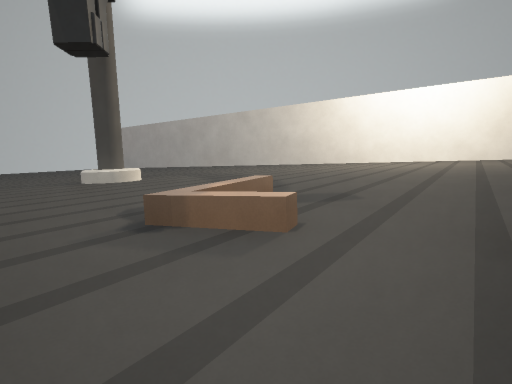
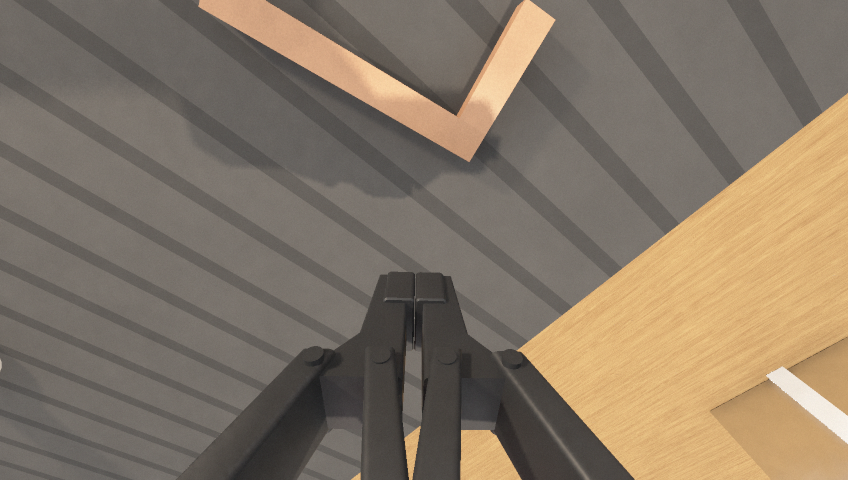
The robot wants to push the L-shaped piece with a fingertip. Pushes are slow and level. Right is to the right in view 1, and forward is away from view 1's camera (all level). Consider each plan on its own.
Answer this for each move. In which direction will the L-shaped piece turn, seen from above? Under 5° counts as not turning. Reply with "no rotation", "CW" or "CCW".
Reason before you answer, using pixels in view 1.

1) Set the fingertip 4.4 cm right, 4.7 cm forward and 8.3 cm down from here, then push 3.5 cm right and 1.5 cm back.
Center of mass: (227, 196)
Path: (192, 192) to (242, 192)
Looking along the push, its line passes 1.8 cm left of the center of mass.
Pushing on the left turns it clockwise.
Answer: CW

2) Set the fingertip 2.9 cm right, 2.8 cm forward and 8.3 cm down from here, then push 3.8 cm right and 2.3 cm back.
Center of mass: (227, 196)
Path: (162, 196) to (217, 199)
Looking along the push, its line passes 1.2 cm right of the center of mass.
Pushing on the right turns it counterclockwise.
Answer: CCW

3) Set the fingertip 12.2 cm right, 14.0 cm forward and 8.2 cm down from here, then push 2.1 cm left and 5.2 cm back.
Center of mass: (227, 196)
Path: (290, 178) to (270, 183)
Looking along the push, its line passes 0.1 cm right of the center of mass.
That leaves almost no lever to turn it.
Answer: no rotation

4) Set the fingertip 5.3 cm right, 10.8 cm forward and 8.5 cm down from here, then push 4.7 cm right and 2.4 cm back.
Center of mass: (227, 196)
Path: (216, 186) to (270, 187)
Looking along the push, its line passes 7.3 cm left of the center of mass.
Pushing on the left turns it clockwise.
Answer: CW

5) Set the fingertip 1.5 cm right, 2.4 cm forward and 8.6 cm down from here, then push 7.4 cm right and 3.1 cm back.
Center of mass: (227, 196)
Path: (139, 203) to (257, 205)
Looking along the push, its line passes 1.5 cm right of the center of mass.
Pushing on the right turns it counterclockwise.
Answer: CCW

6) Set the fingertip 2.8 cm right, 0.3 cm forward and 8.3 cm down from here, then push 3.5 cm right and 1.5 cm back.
Center of mass: (227, 196)
Path: (147, 202) to (206, 203)
Looking along the push, its line passes 3.0 cm right of the center of mass.
Pushing on the right turns it counterclockwise.
Answer: CCW

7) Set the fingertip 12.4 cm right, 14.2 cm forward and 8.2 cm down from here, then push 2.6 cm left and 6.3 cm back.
Center of mass: (227, 196)
Path: (291, 178) to (267, 184)
The line of the push goes through the center of mass.
That leaves almost no lever to turn it.
Answer: no rotation

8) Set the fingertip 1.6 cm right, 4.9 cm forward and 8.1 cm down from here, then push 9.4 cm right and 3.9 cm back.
Center of mass: (227, 196)
Path: (153, 190) to (292, 191)
Looking along the push, its line passes 0.9 cm left of the center of mass.
Pushing on the left turns it clockwise.
Answer: CW
